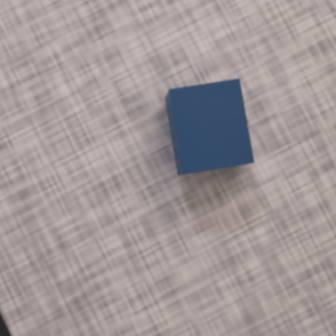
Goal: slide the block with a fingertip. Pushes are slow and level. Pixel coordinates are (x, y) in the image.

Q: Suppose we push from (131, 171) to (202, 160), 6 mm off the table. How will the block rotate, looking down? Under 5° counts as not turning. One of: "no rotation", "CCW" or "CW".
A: CCW
